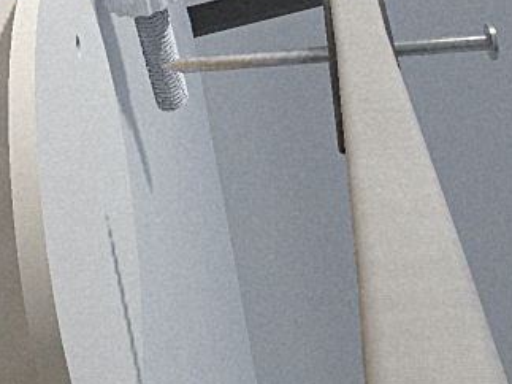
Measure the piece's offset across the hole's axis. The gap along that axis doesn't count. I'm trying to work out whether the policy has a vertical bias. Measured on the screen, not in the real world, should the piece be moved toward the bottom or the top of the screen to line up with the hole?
Top
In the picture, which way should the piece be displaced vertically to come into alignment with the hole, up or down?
Up
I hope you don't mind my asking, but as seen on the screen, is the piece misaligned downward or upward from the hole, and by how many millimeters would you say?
Downward, 8.3 mm
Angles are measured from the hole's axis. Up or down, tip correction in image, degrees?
Down 9°
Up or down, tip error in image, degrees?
Up 9°
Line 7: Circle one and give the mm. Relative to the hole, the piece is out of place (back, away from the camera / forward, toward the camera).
Forward, toward the camera, 8.1 mm
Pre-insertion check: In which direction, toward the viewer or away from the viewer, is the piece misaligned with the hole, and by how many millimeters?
Toward the viewer, 8.1 mm
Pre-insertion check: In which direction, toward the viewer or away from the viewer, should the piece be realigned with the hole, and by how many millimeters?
Away from the viewer, 8.1 mm
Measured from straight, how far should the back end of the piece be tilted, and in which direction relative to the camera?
7°, away from the camera
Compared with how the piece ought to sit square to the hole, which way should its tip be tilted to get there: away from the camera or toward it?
Toward it
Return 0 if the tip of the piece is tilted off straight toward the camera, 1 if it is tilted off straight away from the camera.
1
